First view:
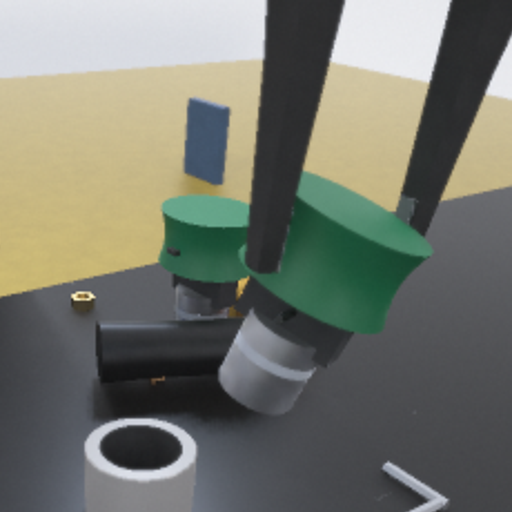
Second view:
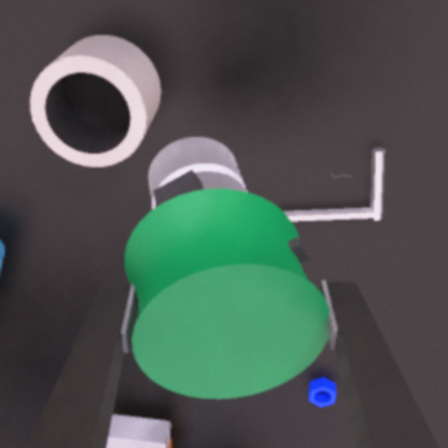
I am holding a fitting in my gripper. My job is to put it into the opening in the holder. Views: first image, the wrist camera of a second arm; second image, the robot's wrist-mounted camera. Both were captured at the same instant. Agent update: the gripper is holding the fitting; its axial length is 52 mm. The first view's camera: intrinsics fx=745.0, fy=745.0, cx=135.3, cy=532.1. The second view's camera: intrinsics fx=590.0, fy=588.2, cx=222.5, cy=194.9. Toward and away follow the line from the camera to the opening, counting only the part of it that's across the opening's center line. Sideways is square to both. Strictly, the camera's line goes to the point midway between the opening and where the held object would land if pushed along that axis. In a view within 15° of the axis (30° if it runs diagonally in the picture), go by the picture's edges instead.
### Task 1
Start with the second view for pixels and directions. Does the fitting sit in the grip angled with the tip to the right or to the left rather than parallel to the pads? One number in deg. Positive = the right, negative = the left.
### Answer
-11
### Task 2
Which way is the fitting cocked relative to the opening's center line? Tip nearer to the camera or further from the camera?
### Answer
Nearer
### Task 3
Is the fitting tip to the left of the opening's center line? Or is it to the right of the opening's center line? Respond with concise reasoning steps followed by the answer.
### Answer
Tip at x=192, y=172, opening at x=87, y=114
Gap along the axis ≈ 15.4 mm
Pushed straight in, it lands at x=199, y=147
Its miss has a component of 114.4 px to the right
Scale that way ≈ 3.67 px/mm
Offset = 114.4 / 3.67 = 31.2 mm
Answer: Right
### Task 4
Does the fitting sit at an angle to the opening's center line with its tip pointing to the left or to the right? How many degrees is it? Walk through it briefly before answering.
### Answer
Tip at x=192, y=172
50 mm back along its center line: x=232, y=328
If it were straight, that would be at x=157, y=295
The difference has a component of 85.8 px to the right
At about 5.26 px/mm, that's 85.8 / 5.26 = 16.3 mm
Its tail end leans asin(16.3 / 50) = 19° that way, so its tip points to the left
Answer: Left, 19 degrees
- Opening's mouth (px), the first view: x=140, y=447
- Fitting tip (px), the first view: x=254, y=390
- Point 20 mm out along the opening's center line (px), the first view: x=143, y=384
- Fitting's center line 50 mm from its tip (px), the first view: x=349, y=220
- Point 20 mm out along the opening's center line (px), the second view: x=64, y=144
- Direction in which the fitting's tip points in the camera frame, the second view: [-0.19, -0.63, 0.75]
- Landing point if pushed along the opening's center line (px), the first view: x=247, y=437
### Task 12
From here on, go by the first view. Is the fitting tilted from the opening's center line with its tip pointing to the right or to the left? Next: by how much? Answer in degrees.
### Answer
Left, 19 degrees
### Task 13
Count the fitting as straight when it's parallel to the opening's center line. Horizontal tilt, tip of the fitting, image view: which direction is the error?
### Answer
Left
